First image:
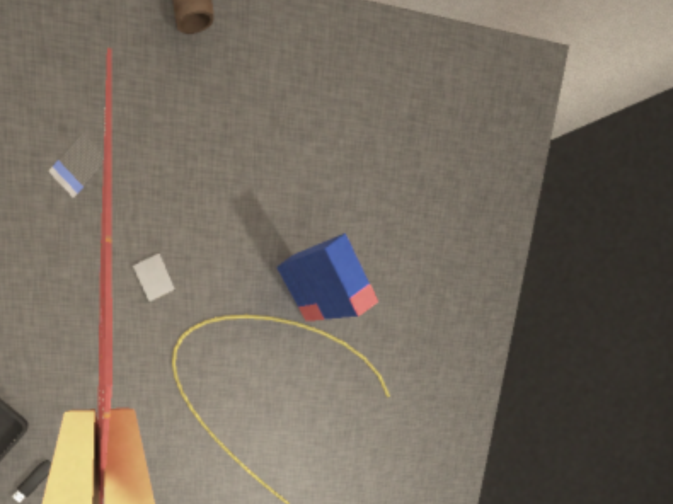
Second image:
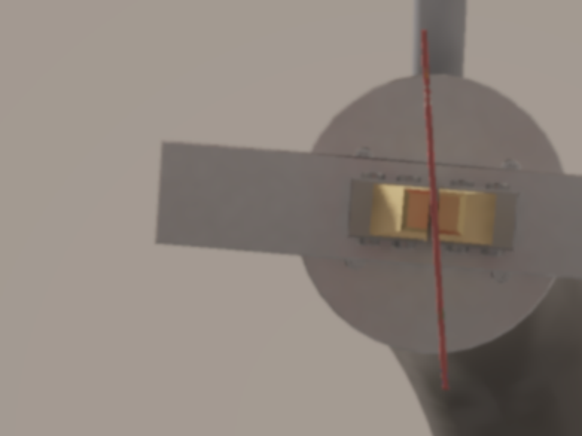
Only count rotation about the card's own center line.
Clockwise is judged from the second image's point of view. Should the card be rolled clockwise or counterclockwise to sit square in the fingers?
clockwise

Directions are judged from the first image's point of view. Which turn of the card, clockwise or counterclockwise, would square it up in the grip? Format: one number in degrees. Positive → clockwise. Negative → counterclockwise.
-8.3

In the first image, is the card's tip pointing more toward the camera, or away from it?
away
